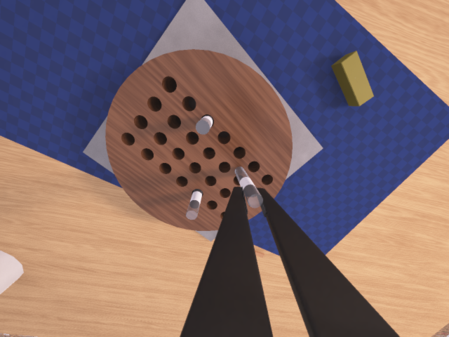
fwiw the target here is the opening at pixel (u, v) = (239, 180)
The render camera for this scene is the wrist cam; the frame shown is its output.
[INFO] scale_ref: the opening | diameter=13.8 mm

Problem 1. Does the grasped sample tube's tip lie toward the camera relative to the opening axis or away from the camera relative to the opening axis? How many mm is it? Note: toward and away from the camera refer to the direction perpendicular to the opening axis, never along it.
Toward, 12.1 mm

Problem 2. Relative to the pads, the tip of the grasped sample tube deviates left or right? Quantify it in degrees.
Left, 3°

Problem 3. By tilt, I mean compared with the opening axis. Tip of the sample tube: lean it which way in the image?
Right

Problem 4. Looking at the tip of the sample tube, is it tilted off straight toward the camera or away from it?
Away

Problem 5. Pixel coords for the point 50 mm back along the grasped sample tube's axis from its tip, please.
(247, 186)

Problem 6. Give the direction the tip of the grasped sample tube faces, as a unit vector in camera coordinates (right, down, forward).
[-0.09, -0.31, 0.95]

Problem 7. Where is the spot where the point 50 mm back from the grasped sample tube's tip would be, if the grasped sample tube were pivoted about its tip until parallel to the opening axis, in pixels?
(244, 191)

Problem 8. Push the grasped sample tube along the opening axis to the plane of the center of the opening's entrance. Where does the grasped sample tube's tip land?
(239, 170)
